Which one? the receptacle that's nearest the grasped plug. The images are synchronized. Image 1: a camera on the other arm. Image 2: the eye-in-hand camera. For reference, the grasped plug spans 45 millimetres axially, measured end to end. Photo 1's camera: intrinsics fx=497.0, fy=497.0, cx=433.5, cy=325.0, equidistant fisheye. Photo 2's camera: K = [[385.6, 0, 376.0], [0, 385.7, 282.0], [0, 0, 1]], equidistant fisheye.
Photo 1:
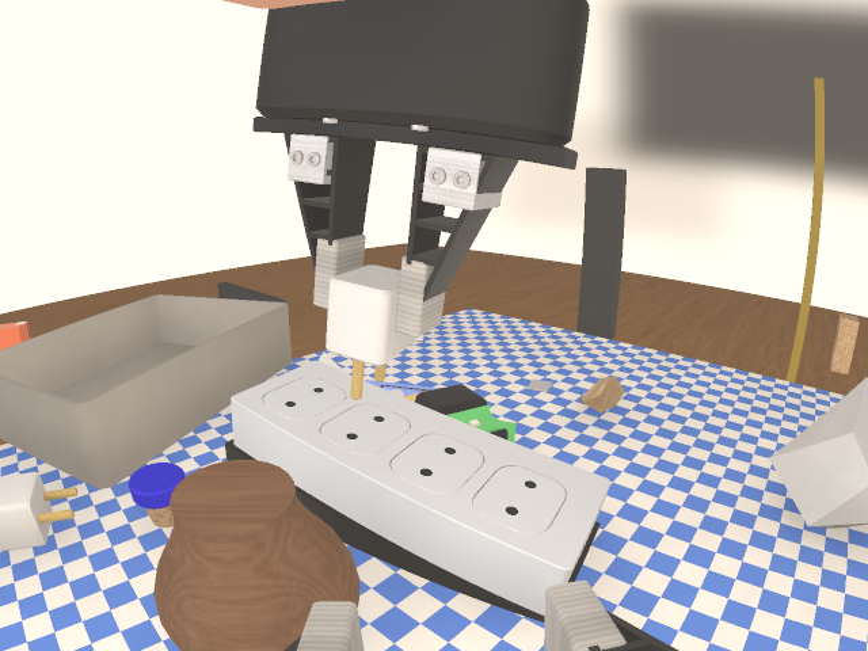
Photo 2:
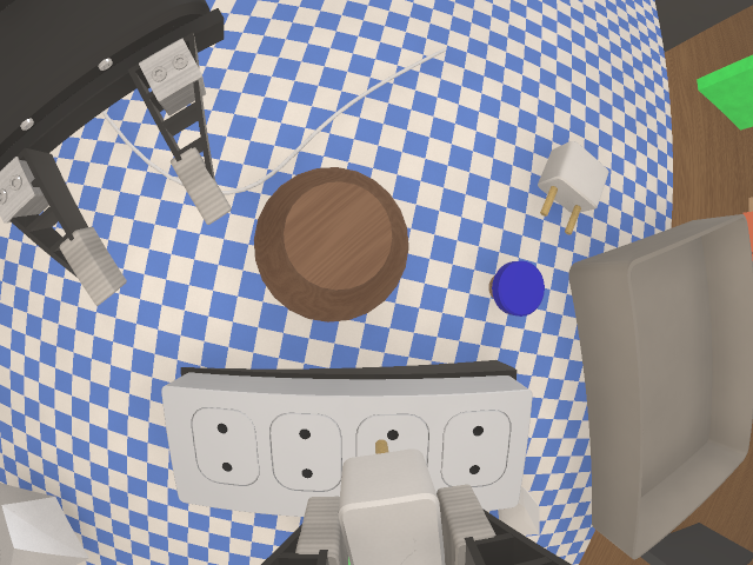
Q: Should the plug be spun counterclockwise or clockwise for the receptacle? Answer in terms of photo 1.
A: Clockwise
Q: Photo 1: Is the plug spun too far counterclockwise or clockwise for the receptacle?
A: Counterclockwise
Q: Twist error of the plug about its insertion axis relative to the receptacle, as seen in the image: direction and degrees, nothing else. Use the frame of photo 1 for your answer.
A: counterclockwise 9°
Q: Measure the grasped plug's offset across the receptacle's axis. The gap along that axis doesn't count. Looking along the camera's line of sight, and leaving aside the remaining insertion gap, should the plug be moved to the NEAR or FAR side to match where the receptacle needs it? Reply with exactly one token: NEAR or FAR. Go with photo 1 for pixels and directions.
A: FAR
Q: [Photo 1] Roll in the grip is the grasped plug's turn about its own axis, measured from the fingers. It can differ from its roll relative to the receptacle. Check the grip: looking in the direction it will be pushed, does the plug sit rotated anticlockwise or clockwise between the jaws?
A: It sits rotated anticlockwise between the jaws.
